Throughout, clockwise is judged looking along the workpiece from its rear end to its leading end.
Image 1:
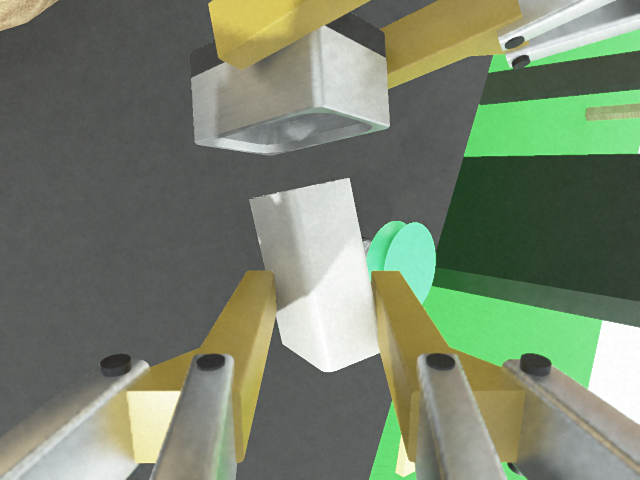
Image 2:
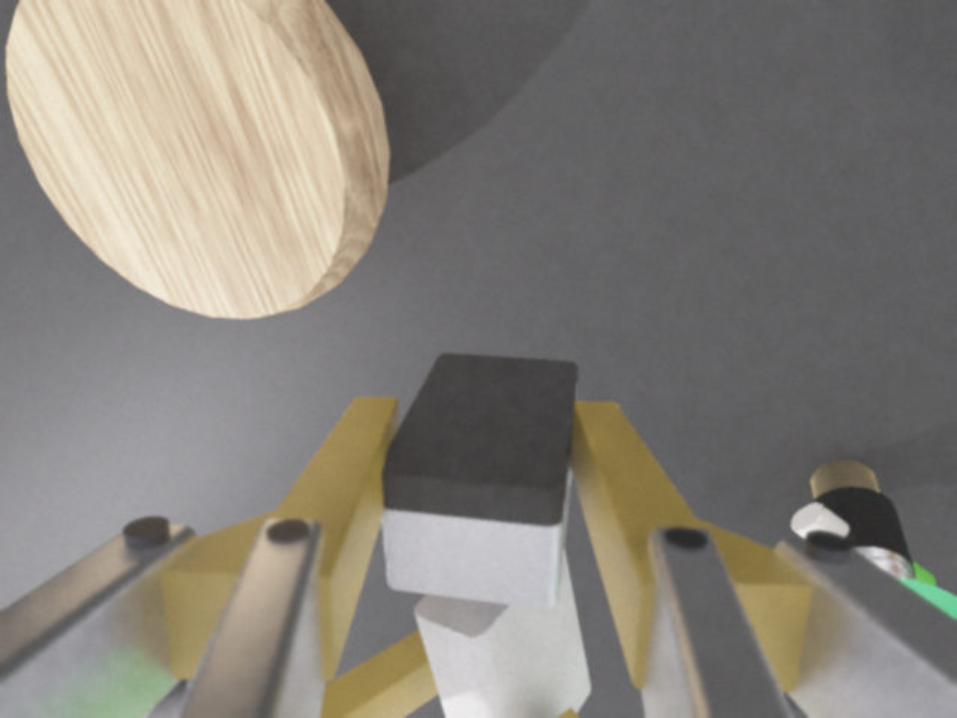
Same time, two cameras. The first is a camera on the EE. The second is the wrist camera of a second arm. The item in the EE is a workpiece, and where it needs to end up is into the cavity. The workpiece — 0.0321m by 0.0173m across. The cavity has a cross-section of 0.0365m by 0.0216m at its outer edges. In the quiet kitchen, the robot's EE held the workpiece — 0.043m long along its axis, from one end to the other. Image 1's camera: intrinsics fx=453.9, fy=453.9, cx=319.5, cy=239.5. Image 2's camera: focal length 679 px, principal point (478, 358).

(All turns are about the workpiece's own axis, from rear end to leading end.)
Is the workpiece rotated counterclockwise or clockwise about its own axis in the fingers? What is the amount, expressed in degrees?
25.2 deg clockwise
